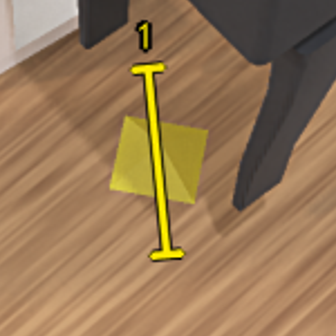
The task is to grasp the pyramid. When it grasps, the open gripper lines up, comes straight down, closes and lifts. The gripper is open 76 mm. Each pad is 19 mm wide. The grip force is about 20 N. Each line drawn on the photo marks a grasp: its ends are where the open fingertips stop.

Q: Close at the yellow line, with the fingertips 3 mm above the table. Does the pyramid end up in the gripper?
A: No
